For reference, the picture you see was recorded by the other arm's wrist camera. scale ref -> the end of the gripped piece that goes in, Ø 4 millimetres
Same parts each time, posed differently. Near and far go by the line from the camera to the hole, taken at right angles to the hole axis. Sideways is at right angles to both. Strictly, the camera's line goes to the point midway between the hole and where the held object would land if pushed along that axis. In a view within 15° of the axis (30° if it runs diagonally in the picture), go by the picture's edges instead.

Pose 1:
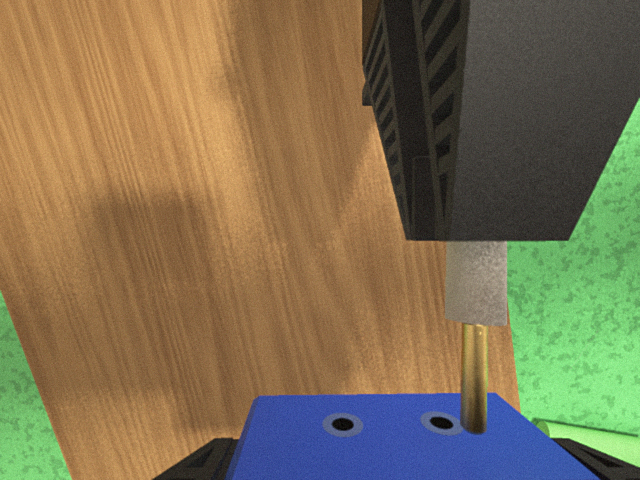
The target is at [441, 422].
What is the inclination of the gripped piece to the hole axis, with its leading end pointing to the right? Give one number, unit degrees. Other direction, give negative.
-1

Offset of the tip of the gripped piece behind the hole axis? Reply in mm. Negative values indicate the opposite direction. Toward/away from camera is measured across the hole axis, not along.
-6.8

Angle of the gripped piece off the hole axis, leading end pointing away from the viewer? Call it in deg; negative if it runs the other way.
-6

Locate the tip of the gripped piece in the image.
[473, 430]

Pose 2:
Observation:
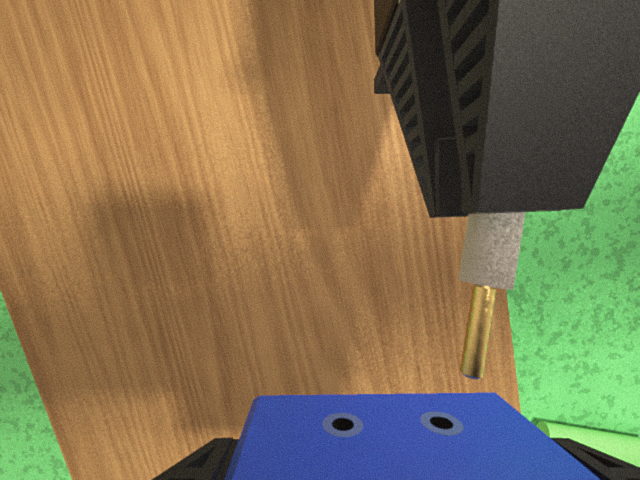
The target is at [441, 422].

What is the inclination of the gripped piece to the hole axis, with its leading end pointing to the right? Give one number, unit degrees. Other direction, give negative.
-8

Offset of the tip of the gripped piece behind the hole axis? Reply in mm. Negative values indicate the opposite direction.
2.4

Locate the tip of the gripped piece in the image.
[470, 376]

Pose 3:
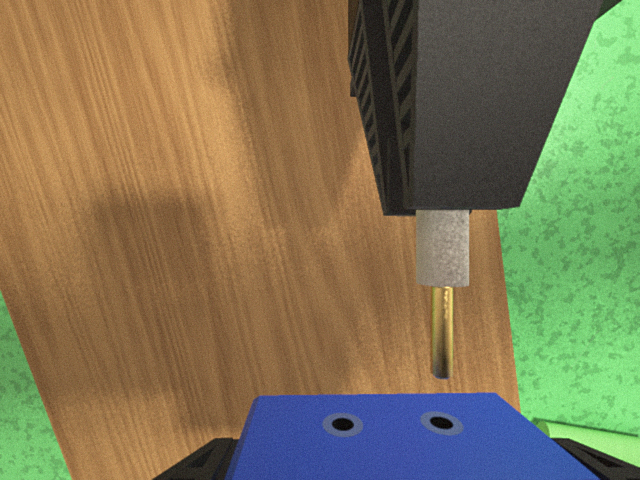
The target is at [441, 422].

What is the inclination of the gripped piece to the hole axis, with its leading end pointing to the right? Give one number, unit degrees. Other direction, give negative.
0

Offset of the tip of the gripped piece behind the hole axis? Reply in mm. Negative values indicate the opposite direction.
0.0

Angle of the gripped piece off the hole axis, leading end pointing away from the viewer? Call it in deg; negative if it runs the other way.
0

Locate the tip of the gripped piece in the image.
[441, 376]

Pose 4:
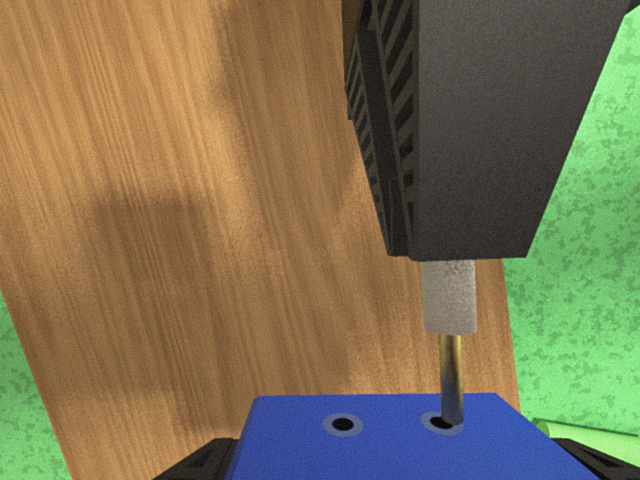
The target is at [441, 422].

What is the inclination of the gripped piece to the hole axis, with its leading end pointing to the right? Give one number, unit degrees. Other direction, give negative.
2

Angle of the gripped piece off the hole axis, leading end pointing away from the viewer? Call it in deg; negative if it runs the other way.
1

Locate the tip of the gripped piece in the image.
[452, 421]

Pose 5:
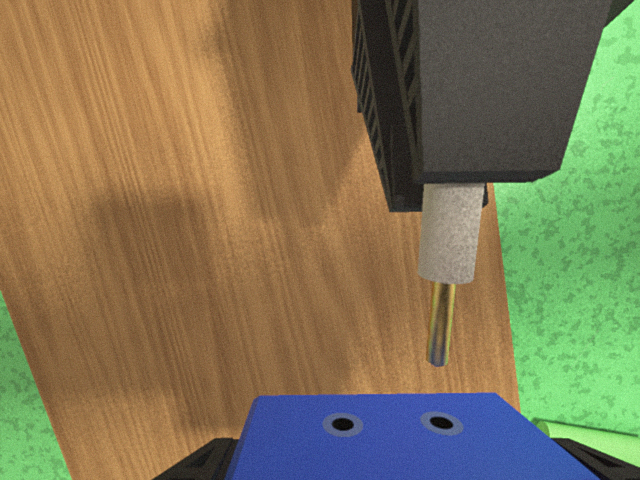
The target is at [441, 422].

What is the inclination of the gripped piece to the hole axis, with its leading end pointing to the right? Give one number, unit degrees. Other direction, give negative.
-5

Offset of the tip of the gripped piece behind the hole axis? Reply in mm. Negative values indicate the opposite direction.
0.3

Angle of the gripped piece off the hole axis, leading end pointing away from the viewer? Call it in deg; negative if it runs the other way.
11

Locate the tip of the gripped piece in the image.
[436, 362]

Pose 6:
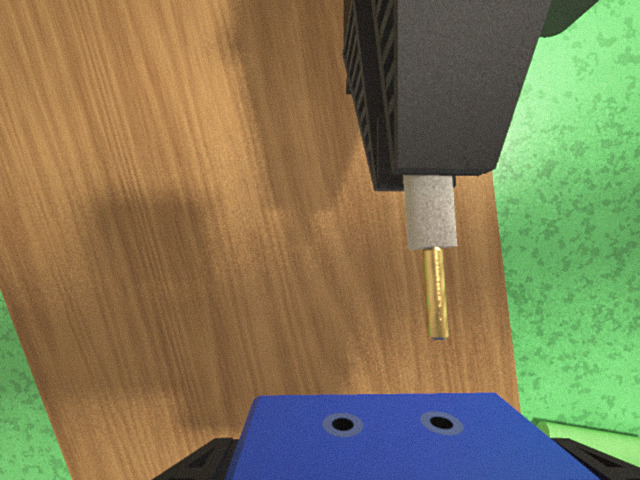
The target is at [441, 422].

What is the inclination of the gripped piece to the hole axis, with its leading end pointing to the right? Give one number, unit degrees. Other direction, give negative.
4

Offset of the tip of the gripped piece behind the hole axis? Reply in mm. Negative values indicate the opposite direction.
1.3

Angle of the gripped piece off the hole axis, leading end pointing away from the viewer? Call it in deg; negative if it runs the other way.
-4

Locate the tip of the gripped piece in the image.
[438, 338]

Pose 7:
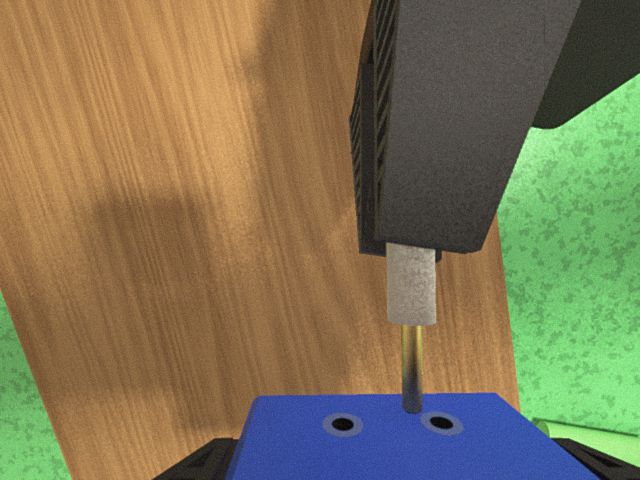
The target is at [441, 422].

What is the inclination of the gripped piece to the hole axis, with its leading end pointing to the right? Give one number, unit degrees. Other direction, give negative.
1

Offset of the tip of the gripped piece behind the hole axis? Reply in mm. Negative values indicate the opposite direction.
0.4

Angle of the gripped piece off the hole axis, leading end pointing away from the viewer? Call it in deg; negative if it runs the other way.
-2

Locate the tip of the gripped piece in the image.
[412, 410]

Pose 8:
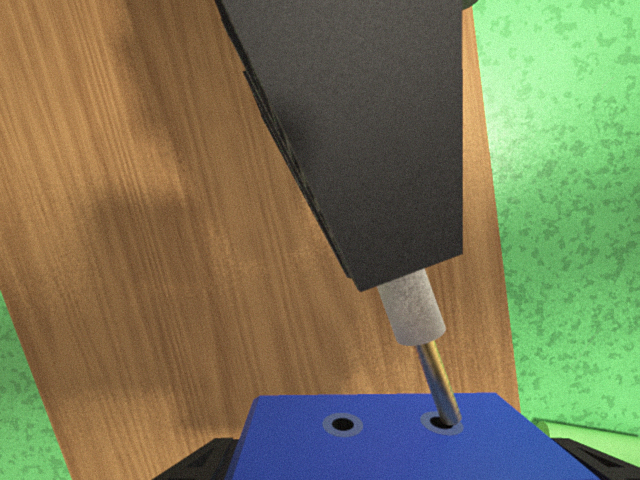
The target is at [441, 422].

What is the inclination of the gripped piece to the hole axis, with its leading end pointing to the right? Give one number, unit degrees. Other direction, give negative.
18

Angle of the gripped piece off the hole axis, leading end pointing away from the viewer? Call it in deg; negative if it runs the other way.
9

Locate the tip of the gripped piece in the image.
[451, 420]
